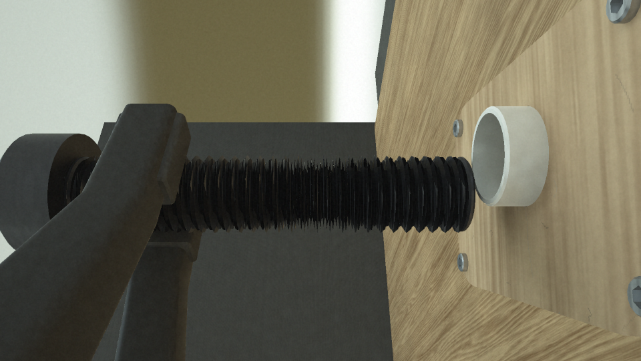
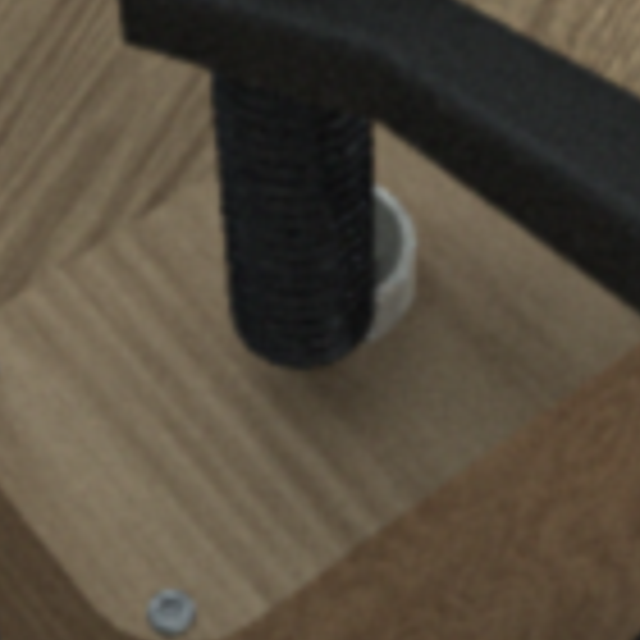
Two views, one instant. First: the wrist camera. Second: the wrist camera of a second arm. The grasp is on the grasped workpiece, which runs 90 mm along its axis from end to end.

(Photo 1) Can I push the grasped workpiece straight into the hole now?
No. Shift the grasped workpiece 7.4 mm toward the top of the picture and 7.6 mm nearer to the camera. Then slide it straight in.
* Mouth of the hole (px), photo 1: (487, 156)
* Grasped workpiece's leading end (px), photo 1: (463, 194)
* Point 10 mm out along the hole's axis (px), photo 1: (434, 156)
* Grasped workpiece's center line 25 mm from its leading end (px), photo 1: (342, 194)
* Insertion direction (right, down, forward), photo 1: [1.00, 0.00, 0.00]
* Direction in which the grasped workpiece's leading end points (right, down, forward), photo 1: [1.00, 0.00, 0.00]
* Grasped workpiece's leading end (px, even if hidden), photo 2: (302, 309)
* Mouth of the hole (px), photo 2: (328, 240)
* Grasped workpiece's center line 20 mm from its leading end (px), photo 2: (297, 195)
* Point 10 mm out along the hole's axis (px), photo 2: (326, 185)
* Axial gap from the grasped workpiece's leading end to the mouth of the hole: 2.1 mm
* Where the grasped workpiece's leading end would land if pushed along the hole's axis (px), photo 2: (303, 320)
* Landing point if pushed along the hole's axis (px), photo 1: (473, 194)
